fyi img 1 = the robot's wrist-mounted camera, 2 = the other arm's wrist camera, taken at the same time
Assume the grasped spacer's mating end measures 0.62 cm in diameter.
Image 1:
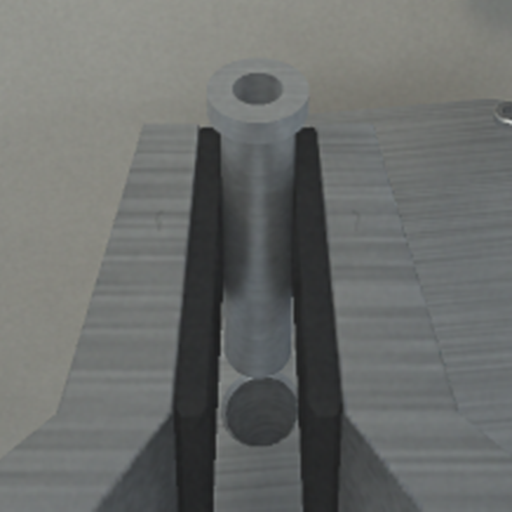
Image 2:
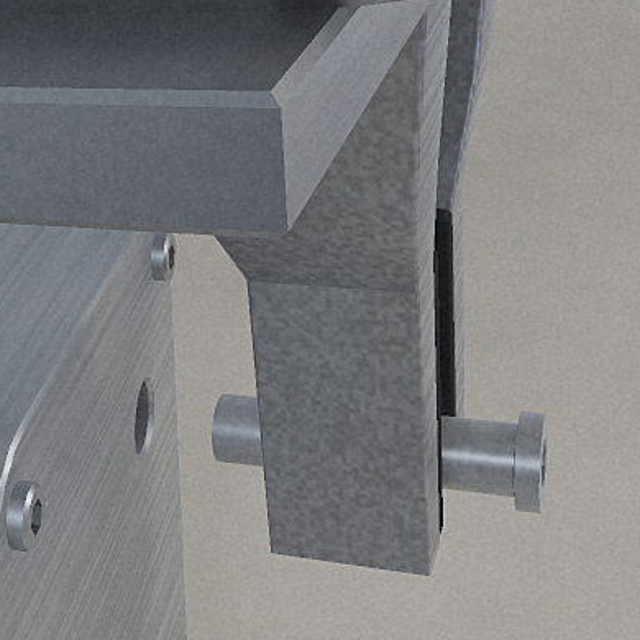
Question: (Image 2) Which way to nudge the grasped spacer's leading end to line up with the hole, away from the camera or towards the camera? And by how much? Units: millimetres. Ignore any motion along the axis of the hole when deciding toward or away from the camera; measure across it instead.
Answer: 0.3 mm away

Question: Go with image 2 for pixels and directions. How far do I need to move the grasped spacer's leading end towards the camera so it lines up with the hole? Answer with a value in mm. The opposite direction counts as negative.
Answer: -0.3

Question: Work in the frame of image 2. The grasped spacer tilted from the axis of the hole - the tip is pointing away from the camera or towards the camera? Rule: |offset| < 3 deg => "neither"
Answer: Away

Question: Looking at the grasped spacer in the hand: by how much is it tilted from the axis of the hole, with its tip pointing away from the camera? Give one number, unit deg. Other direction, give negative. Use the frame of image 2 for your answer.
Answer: +6
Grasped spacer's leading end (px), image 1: (257,346)
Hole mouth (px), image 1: (261,406)
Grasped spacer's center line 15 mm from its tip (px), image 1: (257,217)
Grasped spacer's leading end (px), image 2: (221,427)
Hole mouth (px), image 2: (144,418)
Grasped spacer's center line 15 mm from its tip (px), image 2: (385,445)
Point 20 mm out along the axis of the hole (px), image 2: (361,440)
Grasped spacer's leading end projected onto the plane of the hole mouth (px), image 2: (144,419)
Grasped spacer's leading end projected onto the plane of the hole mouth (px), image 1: (264,407)

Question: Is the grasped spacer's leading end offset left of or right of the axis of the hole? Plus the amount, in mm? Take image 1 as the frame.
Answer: 0.3 mm right
